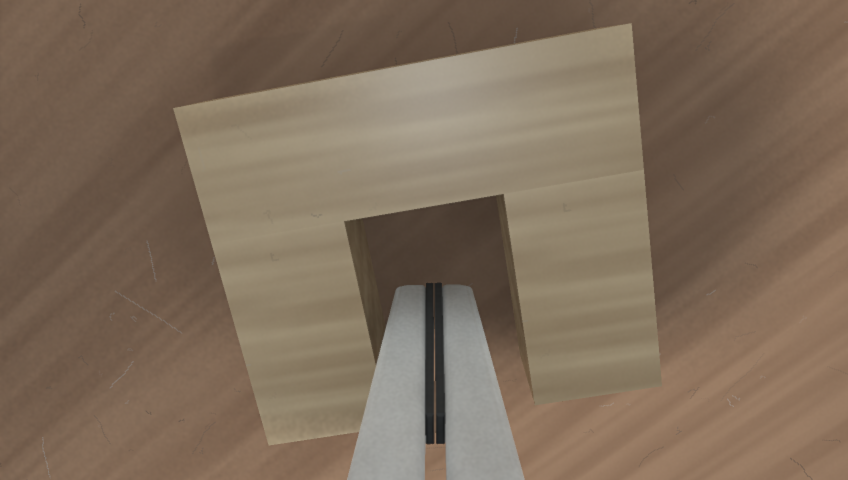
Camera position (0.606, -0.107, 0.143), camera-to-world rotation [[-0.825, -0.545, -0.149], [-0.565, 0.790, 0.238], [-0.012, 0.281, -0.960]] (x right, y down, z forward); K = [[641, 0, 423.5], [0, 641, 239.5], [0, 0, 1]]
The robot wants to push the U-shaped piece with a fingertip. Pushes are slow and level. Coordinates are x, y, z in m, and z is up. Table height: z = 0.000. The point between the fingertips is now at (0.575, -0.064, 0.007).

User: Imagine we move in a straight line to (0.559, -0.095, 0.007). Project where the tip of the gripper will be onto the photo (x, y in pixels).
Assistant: (575, 227)

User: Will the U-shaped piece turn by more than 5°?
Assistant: Yes.

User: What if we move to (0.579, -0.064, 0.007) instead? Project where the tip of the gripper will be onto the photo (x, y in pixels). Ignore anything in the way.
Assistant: (418, 286)

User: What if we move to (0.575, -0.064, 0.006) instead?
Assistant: (434, 292)

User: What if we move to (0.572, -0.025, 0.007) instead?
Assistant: (354, 426)
